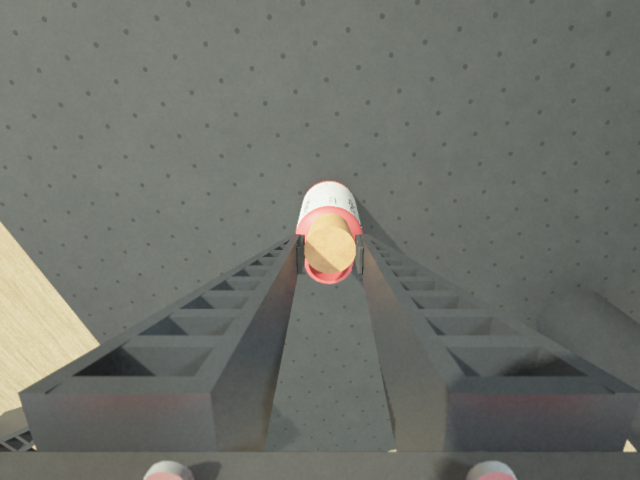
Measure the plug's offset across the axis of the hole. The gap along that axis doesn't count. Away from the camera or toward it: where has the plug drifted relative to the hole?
Toward it
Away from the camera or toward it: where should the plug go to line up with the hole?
Away from it
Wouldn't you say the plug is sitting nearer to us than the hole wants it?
Yes
